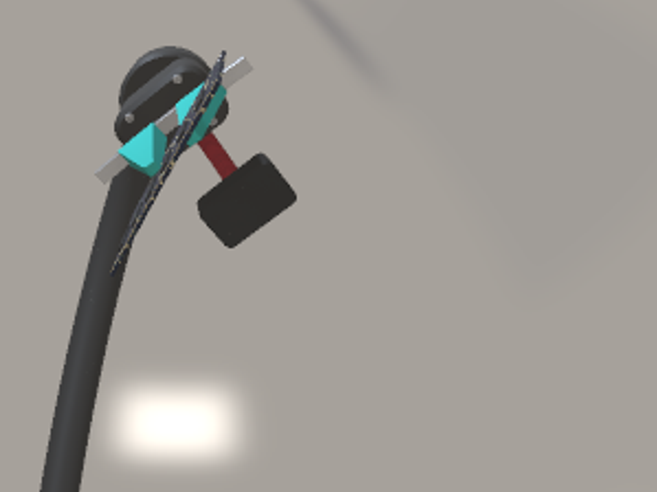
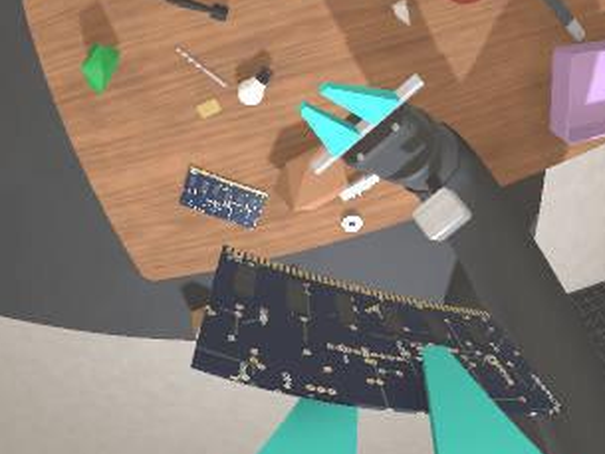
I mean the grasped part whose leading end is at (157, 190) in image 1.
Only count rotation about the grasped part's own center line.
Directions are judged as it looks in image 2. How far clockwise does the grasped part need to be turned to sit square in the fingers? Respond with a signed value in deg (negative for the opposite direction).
-24
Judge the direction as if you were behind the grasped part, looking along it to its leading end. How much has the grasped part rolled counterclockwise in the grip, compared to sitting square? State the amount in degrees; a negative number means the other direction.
-24
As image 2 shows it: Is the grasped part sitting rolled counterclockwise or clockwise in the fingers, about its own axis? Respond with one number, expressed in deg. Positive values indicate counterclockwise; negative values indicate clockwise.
-24
